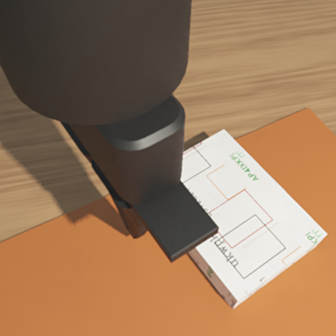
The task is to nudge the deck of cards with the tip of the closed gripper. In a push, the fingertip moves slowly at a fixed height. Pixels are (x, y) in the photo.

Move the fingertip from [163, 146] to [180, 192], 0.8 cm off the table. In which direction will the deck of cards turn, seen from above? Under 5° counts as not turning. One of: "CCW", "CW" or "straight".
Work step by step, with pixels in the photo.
In the photo, it goes mostly down.
The center of mass is at [227, 212].
The push's line passes left of the center of mass.
Pushing down, left of the center of mass, turns it counterclockwise.
Answer: CCW
